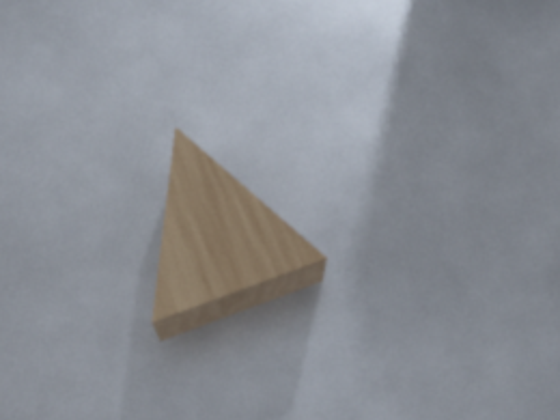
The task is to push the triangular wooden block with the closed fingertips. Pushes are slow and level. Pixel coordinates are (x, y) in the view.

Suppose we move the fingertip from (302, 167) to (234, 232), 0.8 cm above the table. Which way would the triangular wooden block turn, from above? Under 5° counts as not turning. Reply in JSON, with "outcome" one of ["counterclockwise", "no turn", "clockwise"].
{"outcome": "no turn"}
